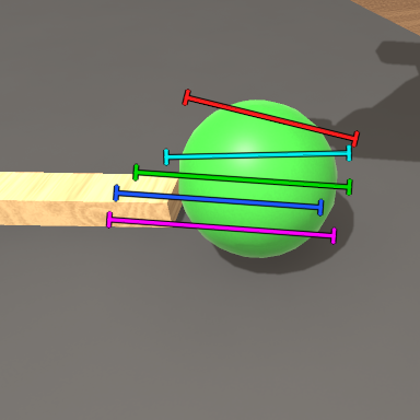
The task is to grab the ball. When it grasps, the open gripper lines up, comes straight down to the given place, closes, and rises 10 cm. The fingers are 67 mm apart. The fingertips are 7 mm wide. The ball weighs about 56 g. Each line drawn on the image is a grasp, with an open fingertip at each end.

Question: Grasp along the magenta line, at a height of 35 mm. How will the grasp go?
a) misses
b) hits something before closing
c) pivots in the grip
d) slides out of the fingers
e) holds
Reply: a
